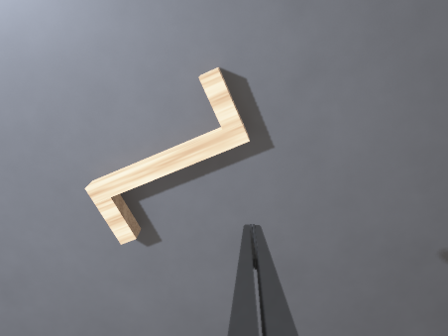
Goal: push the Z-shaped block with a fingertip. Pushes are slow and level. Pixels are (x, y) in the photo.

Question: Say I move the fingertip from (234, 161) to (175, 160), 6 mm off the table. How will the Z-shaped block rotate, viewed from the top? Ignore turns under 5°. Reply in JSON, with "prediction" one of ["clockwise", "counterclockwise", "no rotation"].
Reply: {"prediction": "counterclockwise"}
